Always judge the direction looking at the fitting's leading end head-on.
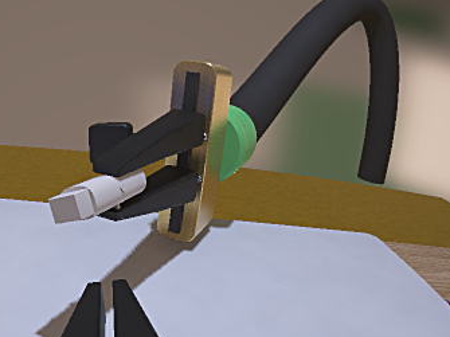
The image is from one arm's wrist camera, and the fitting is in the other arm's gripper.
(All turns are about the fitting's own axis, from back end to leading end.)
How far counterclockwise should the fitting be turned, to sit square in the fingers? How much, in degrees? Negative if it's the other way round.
-22.5
